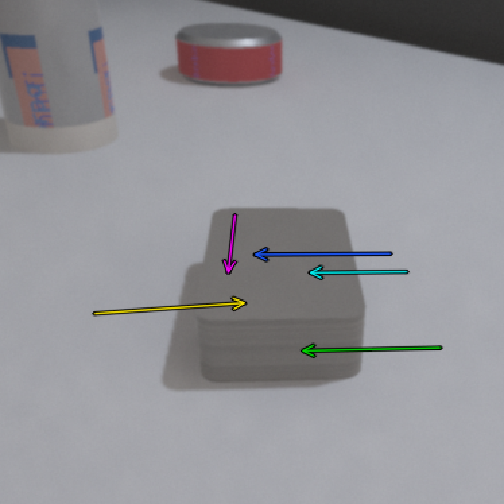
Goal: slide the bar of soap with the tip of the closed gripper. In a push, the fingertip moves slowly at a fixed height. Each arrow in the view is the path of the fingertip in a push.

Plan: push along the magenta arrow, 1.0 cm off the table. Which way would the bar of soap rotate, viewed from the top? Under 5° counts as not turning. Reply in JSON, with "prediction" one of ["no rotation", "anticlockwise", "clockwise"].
{"prediction": "anticlockwise"}
